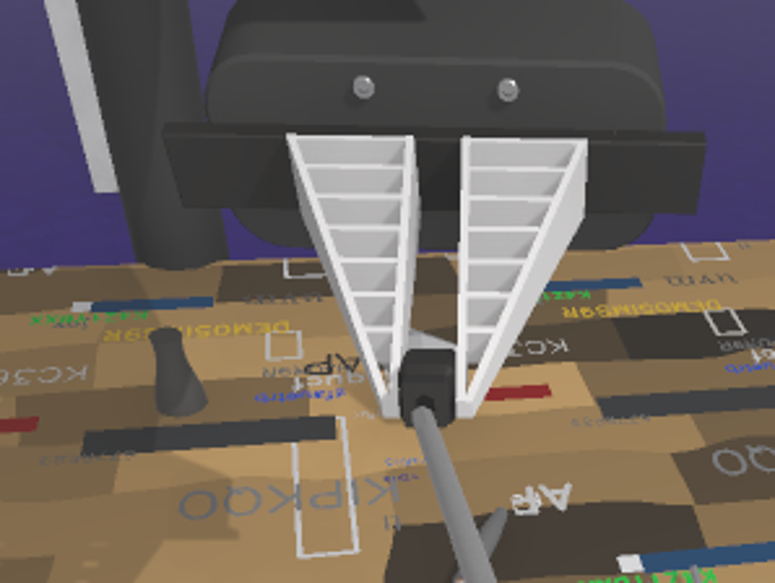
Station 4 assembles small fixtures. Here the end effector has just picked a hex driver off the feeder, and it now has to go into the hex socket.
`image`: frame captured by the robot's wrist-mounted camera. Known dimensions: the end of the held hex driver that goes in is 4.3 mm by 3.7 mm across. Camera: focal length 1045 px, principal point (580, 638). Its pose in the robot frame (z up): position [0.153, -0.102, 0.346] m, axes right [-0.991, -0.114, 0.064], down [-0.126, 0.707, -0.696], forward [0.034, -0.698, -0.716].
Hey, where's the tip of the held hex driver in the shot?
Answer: (421, 415)
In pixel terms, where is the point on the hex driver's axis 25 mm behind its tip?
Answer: (439, 466)
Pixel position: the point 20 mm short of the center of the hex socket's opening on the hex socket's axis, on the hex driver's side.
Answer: (416, 435)
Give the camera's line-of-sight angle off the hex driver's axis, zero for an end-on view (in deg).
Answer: 21
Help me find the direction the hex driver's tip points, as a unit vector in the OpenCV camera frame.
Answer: [-0.25, -0.52, 0.82]
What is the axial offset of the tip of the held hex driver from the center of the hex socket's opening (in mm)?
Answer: 7.4
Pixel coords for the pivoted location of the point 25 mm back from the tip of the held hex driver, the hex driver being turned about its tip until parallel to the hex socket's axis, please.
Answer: (410, 457)
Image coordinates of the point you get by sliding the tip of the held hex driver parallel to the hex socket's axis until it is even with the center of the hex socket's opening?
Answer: (424, 405)
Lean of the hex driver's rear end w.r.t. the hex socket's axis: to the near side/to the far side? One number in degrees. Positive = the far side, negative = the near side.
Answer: 1
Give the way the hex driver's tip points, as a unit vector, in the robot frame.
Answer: [0.34, -0.91, -0.24]
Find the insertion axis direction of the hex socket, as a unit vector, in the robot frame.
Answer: [0.15, -0.94, -0.31]
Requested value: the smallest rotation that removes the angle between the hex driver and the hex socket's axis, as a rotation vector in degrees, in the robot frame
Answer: [3, 4, -11]
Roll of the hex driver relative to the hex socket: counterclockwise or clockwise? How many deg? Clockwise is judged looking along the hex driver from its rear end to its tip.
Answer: Unclear from this view: probably between 16 degrees clockwise and 13 degrees counterclockwise. I'd look again from closer, or from another side.
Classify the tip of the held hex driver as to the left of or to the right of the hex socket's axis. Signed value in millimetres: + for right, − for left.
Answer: 0.0
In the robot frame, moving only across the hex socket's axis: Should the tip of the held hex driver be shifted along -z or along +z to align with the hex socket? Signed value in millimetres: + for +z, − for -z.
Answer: 0.0
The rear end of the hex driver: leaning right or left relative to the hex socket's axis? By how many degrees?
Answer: 12 degrees right
